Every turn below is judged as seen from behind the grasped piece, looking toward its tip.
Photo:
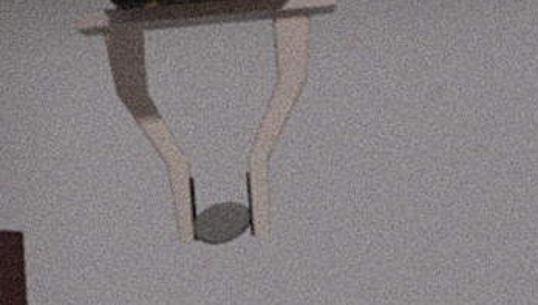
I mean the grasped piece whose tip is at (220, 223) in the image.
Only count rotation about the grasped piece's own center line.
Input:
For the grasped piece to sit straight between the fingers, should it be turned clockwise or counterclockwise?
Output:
counterclockwise

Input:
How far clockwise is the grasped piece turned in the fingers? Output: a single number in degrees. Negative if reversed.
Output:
14
